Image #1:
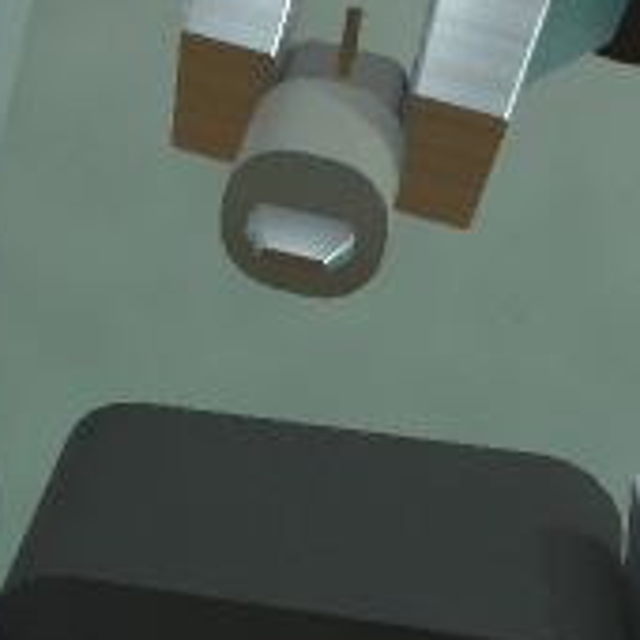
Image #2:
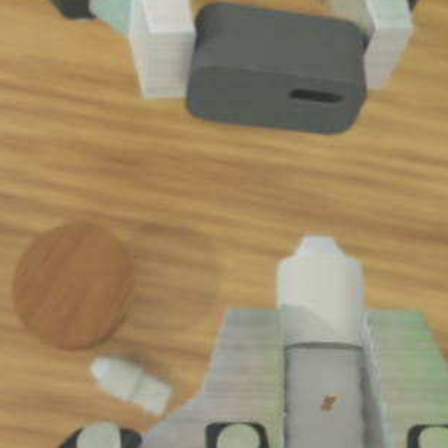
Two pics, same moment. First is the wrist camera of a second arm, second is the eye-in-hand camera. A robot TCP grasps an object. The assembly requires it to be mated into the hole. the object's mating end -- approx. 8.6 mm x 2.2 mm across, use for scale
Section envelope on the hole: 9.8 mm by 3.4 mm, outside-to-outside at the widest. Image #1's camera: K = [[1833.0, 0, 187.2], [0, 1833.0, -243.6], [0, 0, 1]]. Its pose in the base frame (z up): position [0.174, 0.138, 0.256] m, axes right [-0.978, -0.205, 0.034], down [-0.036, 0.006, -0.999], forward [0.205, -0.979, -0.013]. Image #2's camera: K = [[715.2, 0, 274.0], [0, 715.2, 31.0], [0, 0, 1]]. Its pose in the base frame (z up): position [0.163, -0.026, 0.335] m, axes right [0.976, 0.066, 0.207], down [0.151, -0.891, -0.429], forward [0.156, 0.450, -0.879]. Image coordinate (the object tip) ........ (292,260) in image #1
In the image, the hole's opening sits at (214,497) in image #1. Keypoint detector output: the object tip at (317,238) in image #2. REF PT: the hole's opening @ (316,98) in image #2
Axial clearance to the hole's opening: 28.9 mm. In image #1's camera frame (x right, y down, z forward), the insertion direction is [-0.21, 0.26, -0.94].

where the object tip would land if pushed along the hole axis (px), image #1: (222,502)
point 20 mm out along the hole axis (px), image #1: (267,320)
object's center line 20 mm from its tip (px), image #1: (327,141)
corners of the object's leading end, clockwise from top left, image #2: (303,236), (333,237), (332,240), (302,239)
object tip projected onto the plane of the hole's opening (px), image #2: (313,98)
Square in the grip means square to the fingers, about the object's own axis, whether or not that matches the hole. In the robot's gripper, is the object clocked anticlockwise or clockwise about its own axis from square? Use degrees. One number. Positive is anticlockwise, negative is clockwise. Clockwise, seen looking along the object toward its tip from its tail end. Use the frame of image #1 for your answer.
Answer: -3
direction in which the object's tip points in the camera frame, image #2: [0.01, -0.75, 0.66]
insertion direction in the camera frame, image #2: [0.01, -0.75, 0.66]
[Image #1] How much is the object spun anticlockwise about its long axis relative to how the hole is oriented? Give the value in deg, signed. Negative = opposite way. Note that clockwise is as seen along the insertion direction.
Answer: +8
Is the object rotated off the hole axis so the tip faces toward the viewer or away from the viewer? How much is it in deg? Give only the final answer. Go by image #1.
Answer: 0°
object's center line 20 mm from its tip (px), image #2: (322,364)
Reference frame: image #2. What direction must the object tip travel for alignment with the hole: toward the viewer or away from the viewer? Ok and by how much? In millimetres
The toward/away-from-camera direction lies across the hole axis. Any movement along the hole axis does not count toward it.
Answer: 0 mm
